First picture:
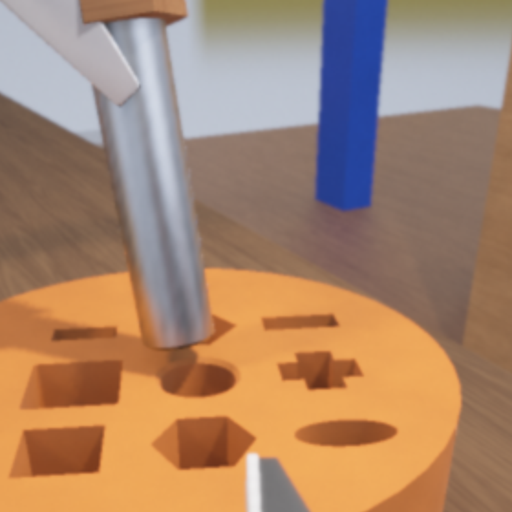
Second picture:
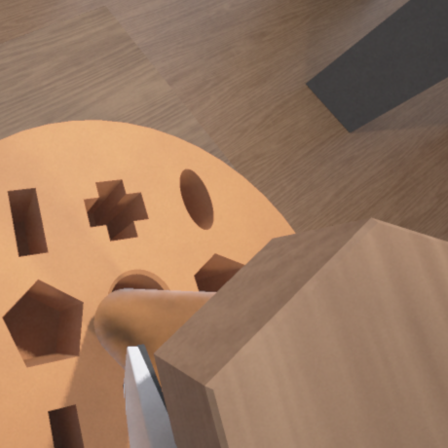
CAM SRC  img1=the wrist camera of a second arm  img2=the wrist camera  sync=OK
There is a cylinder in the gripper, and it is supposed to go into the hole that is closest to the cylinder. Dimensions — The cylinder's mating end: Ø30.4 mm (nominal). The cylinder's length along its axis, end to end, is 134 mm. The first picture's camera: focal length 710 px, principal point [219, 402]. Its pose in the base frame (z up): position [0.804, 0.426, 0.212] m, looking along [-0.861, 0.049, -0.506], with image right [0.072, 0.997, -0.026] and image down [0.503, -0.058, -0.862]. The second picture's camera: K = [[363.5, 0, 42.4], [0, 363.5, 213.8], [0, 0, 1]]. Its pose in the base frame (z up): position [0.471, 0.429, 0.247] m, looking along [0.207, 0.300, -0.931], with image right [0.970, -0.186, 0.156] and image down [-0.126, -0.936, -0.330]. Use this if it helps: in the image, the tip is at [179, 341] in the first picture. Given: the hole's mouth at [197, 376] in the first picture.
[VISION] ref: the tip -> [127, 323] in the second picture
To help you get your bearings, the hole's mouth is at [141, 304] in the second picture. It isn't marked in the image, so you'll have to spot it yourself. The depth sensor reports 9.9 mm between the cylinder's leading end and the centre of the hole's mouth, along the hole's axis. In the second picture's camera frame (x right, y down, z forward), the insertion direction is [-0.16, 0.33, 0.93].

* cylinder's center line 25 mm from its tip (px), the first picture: [168, 281]
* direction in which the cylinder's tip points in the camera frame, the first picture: [0.15, 0.93, 0.34]
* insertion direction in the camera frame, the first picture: [0.03, 0.86, 0.51]
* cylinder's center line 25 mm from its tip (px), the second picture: [141, 329]
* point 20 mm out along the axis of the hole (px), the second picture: [160, 300]
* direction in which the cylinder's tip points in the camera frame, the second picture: [0.01, 0.19, 0.98]
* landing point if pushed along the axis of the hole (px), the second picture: [119, 324]
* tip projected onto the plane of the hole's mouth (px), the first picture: [180, 362]

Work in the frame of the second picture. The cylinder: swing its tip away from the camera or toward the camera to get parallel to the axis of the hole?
toward

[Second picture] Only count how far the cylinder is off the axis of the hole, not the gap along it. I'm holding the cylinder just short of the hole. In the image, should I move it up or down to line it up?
up

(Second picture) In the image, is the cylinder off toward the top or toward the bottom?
Bottom

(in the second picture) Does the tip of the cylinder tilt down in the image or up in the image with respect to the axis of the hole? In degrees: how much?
up, 7°

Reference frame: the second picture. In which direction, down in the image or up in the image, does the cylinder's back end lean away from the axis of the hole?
down

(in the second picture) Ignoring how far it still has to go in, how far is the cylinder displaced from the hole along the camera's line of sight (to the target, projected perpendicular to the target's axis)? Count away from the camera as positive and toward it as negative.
-13.4 mm

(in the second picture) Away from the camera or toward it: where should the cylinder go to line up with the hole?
Away from it

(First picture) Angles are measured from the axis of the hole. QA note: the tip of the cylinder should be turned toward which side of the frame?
Left

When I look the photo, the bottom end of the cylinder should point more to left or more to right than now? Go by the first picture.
left
